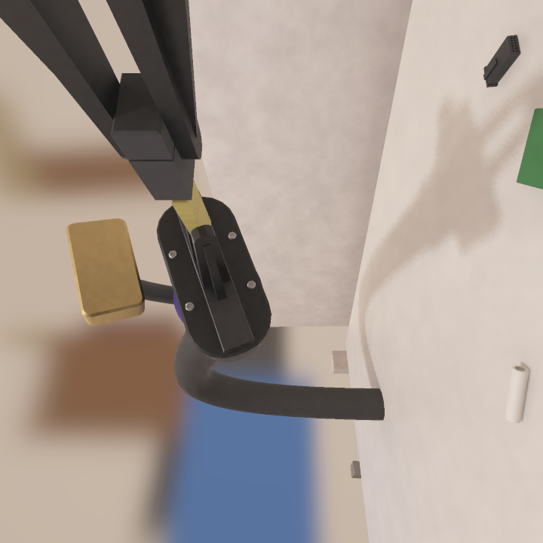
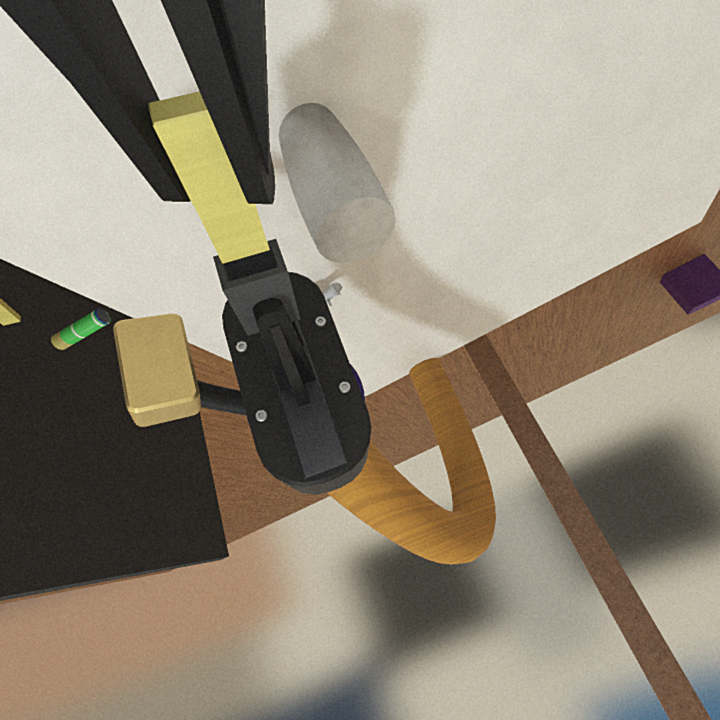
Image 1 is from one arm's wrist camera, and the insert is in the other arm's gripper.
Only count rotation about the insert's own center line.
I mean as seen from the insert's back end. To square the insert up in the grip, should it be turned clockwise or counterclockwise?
clockwise
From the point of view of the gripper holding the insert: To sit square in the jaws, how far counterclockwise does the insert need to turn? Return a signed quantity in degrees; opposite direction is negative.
-21
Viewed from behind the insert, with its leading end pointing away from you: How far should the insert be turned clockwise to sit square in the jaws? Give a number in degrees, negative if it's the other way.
+21
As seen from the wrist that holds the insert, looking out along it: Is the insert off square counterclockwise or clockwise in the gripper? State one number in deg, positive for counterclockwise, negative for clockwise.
+21
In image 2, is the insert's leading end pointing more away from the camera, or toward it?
away
